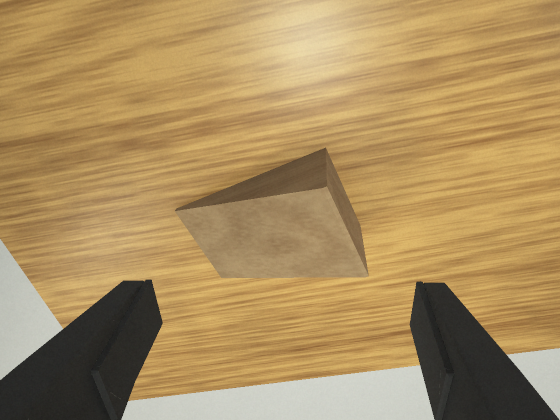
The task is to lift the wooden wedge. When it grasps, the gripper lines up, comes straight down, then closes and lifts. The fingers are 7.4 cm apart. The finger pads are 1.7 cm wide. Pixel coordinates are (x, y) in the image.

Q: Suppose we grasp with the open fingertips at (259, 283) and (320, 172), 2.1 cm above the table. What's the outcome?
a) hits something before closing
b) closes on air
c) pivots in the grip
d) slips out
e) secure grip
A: a
